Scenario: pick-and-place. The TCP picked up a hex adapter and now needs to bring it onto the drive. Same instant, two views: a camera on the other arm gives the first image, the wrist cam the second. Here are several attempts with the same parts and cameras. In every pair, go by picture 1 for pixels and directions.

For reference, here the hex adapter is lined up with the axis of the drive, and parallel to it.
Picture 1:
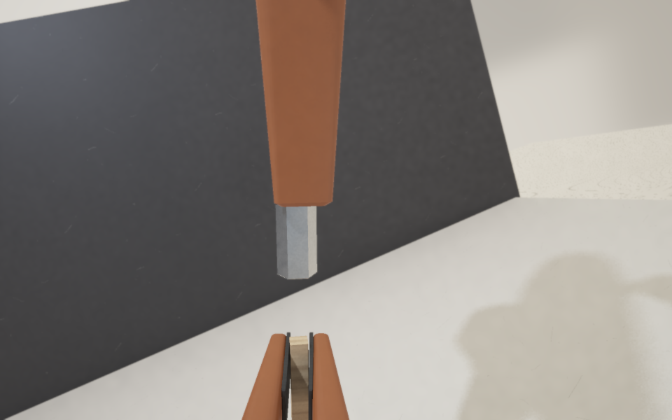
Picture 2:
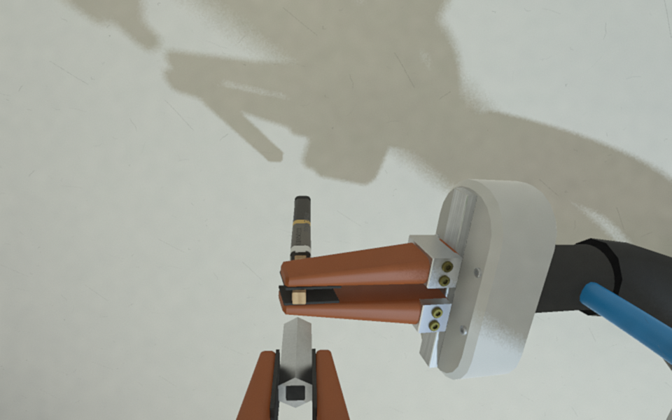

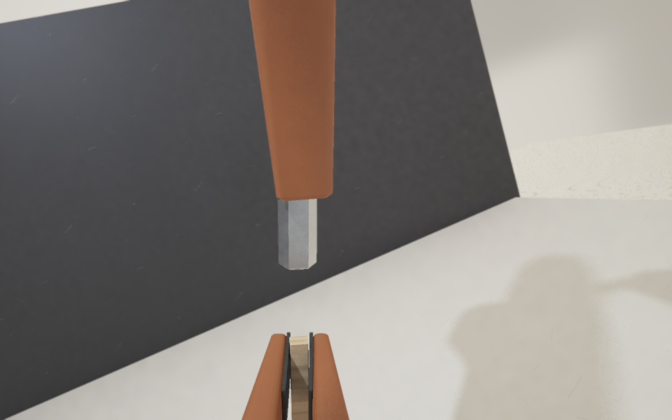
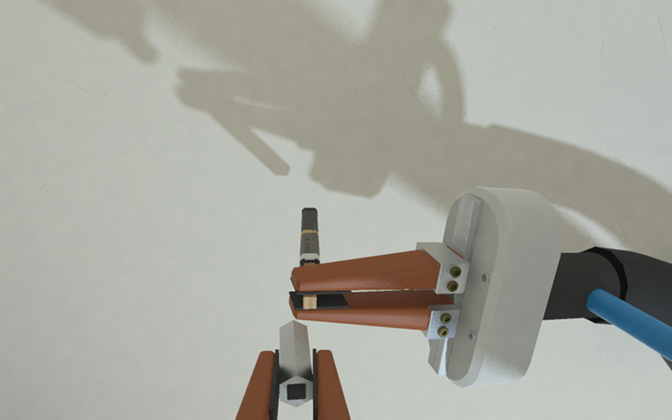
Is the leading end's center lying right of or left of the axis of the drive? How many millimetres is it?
right, 0.2 mm

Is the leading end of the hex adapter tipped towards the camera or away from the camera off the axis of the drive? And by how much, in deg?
away, 4°

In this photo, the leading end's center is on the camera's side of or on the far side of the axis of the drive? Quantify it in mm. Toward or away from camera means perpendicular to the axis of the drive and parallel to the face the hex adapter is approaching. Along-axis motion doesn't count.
far side, 7.1 mm

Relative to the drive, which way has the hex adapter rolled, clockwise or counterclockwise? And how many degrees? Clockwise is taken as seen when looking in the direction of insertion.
0°
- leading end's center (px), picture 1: [297, 263]
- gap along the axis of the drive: 26.0 mm

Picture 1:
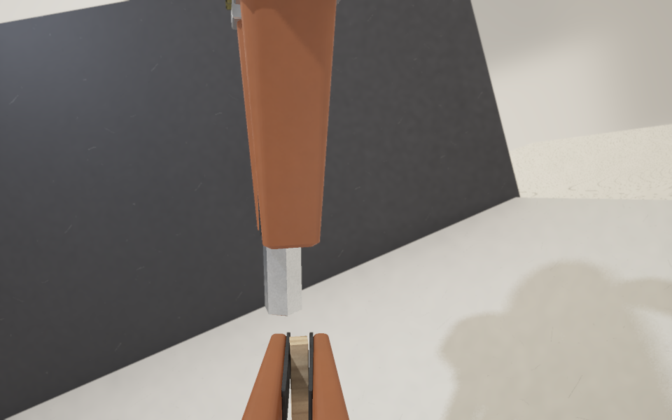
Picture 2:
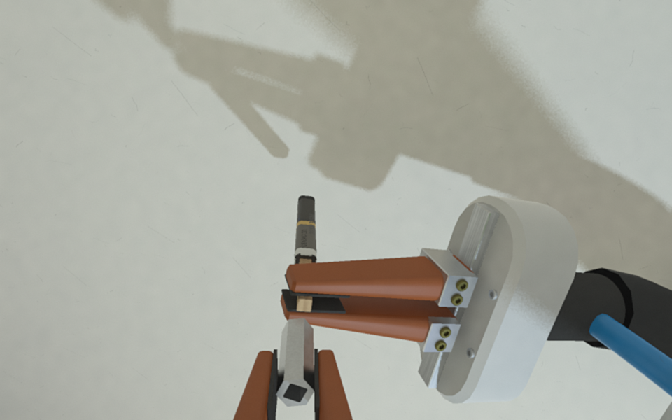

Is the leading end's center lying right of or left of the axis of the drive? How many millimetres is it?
left, 5.1 mm

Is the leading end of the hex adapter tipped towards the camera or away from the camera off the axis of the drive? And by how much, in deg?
0°

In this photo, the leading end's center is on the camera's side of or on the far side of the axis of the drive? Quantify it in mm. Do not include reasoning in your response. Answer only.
far side, 2.1 mm

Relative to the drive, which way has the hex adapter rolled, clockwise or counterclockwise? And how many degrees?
clockwise, 19°
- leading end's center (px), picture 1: [283, 308]
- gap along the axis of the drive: 11.2 mm

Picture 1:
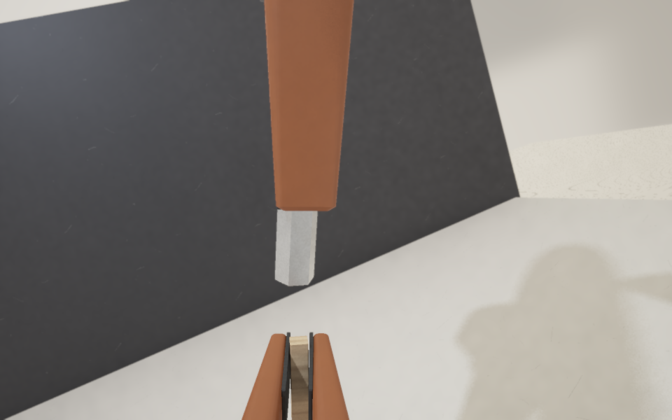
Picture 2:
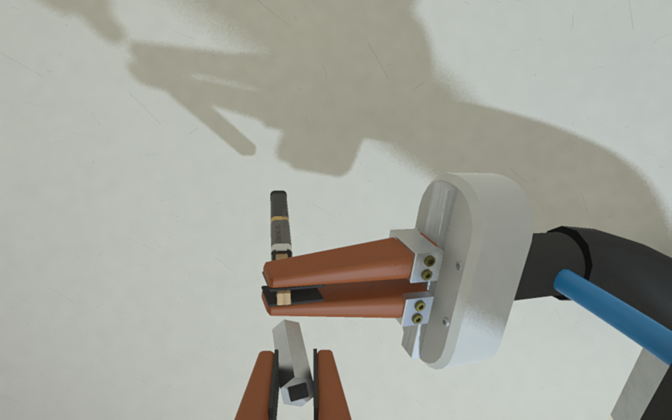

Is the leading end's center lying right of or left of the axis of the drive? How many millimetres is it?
left, 1.0 mm

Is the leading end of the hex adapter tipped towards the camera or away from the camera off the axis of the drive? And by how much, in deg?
away, 4°

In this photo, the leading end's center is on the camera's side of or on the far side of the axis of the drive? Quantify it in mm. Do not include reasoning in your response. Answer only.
camera's side, 0.7 mm

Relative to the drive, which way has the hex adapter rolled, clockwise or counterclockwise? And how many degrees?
counterclockwise, 10°
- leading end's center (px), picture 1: [294, 278]
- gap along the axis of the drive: 23.0 mm

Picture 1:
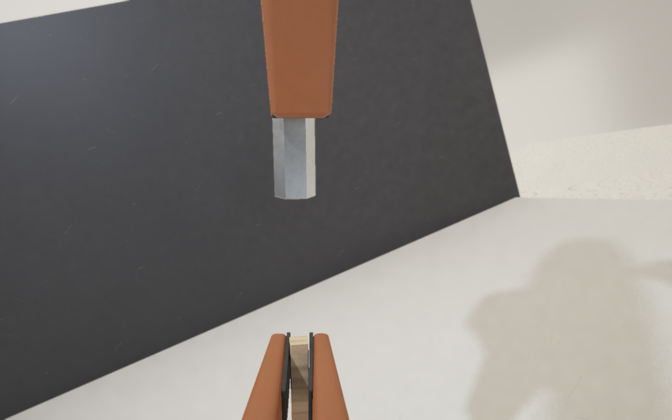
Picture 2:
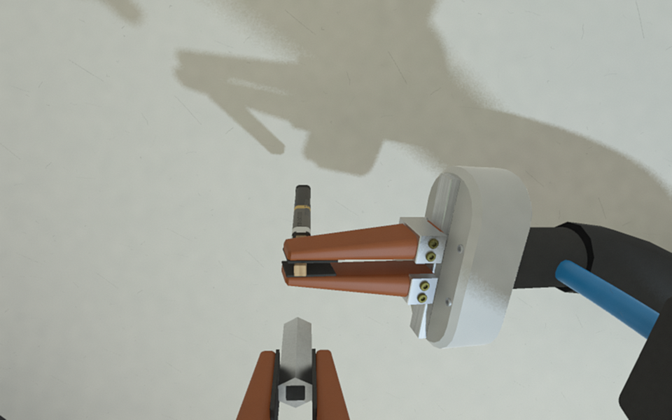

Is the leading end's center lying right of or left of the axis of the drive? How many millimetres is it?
left, 0.2 mm

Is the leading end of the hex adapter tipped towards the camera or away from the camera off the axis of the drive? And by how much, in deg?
0°

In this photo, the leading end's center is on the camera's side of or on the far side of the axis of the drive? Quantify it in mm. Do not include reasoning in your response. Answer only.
0.0 mm

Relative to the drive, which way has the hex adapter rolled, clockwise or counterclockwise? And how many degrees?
0°
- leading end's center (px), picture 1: [295, 196]
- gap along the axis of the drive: 51.2 mm
